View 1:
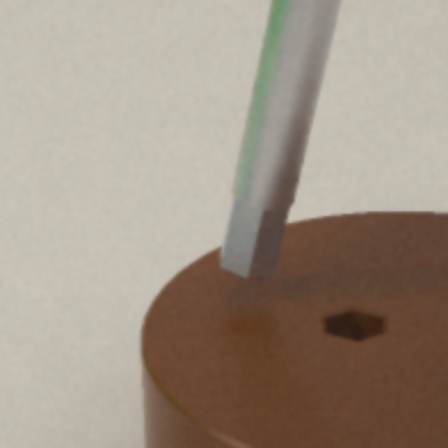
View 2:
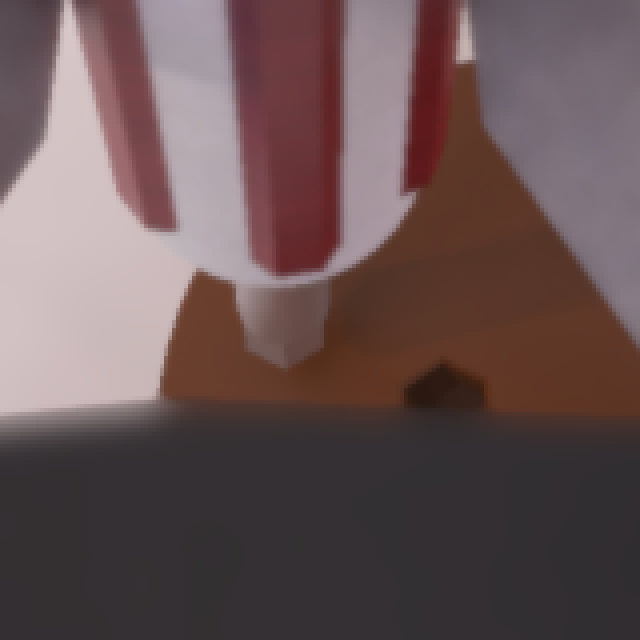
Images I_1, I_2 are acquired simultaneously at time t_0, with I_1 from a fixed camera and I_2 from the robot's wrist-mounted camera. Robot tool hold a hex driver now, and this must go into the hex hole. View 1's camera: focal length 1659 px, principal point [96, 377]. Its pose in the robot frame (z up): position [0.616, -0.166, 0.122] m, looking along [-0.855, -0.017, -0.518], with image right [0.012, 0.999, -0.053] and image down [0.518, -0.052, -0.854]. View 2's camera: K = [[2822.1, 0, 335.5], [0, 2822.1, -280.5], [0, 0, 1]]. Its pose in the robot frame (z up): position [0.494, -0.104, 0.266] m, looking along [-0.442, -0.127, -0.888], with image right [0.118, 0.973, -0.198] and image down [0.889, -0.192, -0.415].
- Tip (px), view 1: [246, 267]
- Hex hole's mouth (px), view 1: [355, 322]
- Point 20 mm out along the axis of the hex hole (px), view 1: [359, 173]
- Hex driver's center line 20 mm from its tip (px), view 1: [279, 121]
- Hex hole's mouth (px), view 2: [444, 408]
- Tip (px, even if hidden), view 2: [284, 326]
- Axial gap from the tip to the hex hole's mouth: 4 mm
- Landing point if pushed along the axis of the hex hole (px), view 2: [294, 336]
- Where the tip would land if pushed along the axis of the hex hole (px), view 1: [246, 295]

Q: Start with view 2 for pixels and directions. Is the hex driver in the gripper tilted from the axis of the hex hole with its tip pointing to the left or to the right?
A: Left

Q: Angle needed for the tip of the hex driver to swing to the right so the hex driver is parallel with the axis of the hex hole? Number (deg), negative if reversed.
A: +12

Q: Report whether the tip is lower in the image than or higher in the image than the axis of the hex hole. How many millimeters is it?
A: 7 mm higher

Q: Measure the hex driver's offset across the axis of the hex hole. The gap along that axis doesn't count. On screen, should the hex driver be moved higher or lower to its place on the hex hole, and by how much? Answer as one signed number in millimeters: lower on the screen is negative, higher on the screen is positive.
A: -7 mm

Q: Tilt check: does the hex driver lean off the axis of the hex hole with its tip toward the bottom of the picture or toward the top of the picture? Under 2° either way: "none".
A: none

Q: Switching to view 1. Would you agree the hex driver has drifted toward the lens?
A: No

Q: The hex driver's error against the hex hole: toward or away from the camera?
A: Away

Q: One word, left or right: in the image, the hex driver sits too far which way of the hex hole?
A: left

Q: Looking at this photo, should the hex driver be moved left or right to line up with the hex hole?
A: It should be moved right.
